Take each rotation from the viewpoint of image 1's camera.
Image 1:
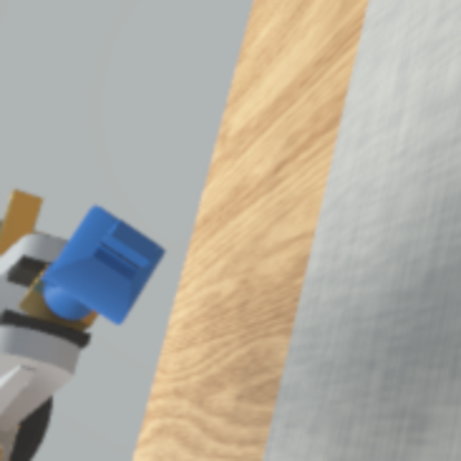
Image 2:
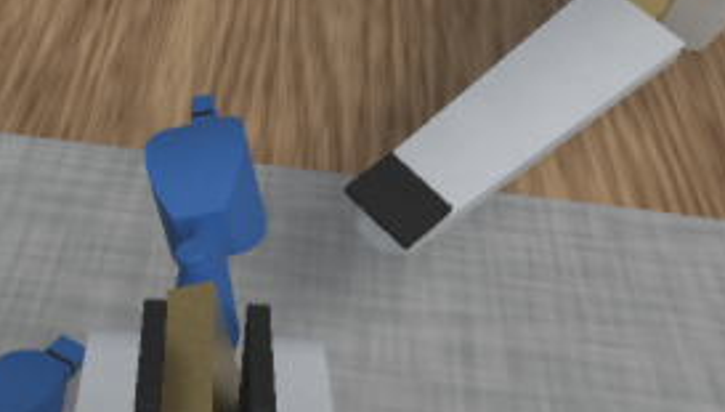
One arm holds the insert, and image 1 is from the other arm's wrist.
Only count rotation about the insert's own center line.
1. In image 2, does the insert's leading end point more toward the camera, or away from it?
away
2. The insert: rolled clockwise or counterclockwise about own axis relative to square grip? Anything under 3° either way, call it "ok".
clockwise
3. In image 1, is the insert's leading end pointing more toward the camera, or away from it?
toward
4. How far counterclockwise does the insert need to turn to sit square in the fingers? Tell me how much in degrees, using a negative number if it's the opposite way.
16.5
